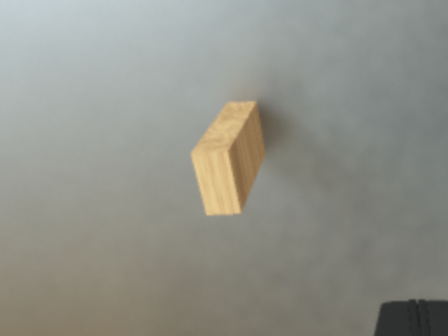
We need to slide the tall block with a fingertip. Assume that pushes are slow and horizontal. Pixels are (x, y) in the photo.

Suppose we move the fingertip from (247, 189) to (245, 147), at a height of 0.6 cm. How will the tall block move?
It slides along with almost no turn.
